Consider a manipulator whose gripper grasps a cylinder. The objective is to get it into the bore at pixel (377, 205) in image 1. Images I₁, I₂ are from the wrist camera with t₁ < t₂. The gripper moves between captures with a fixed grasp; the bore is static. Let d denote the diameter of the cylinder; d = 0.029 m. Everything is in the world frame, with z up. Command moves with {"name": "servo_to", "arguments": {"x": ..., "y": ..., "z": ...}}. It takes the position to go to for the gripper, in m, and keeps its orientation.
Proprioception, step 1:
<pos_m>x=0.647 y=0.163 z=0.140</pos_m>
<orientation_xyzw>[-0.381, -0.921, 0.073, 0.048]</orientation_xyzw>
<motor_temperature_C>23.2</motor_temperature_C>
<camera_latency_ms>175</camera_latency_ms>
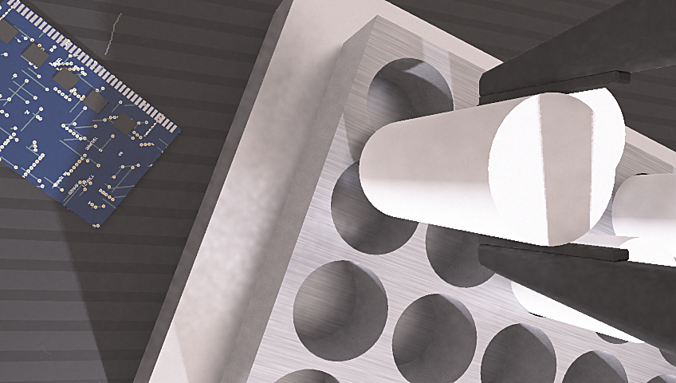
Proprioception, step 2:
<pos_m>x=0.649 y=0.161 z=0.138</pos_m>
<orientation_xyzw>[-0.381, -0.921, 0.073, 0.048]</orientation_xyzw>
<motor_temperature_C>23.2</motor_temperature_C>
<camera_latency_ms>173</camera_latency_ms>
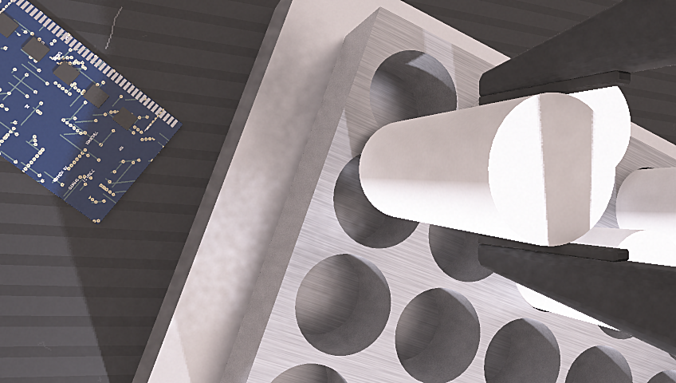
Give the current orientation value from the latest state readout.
[-0.381, -0.921, 0.073, 0.048]
